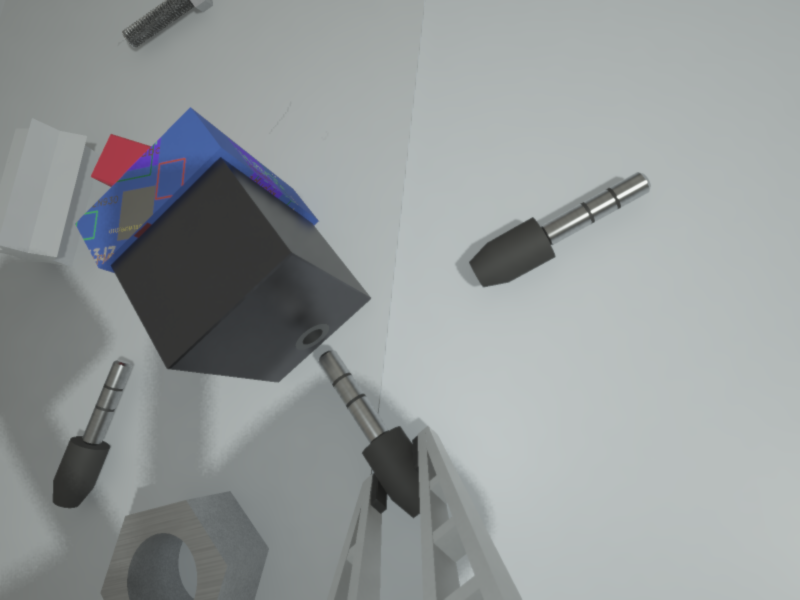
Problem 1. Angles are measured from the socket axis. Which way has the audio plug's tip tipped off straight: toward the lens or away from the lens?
Toward the lens, by 2°.
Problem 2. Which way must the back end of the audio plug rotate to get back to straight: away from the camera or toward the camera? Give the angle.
Toward the camera, 2°
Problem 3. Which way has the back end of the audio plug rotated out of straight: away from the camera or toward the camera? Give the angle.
Away from the camera, 2°
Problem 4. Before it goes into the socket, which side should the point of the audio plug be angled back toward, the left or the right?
It should be angled back toward the left.
